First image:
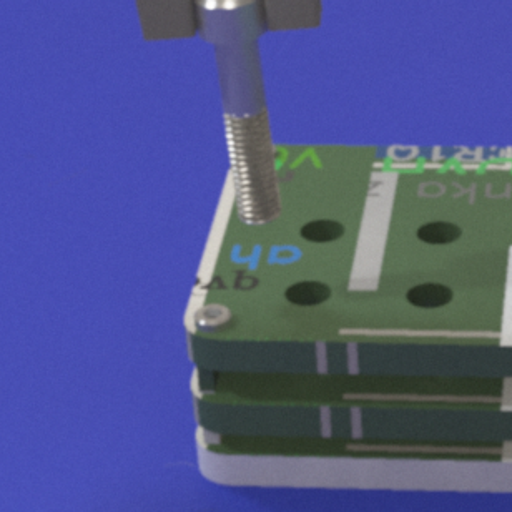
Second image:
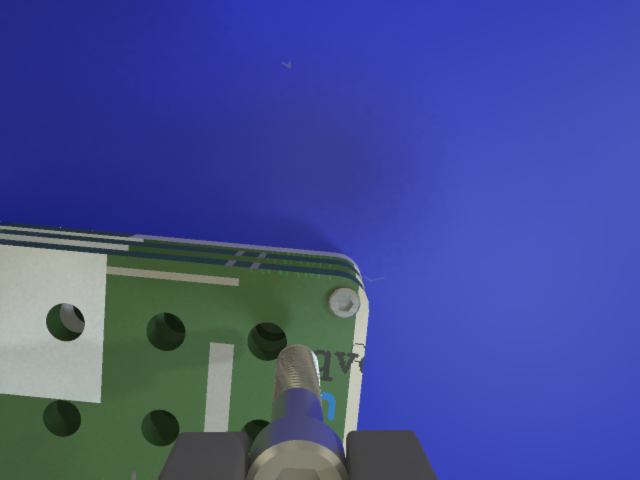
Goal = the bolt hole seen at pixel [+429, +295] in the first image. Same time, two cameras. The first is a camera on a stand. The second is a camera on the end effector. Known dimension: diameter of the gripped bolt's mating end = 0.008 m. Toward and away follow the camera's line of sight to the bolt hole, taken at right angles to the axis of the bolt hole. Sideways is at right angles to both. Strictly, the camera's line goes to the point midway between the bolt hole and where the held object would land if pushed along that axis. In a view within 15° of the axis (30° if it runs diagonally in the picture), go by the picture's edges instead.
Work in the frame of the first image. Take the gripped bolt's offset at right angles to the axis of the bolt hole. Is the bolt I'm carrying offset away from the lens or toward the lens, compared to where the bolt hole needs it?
It's offset away from the lens.
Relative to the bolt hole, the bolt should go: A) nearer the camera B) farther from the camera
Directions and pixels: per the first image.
A
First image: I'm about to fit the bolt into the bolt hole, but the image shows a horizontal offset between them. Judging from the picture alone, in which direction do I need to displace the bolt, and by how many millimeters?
Right, 30 mm.
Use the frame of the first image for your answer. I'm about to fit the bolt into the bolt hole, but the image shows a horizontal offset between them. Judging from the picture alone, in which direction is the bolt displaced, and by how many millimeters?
Left, 30 mm.
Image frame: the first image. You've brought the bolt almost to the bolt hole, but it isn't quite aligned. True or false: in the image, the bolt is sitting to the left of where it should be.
True
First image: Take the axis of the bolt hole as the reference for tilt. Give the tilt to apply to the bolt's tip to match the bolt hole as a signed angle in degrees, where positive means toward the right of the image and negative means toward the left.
-3°
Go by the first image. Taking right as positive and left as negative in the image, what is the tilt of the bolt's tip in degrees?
3°
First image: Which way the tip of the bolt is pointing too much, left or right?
It points too much to the right.
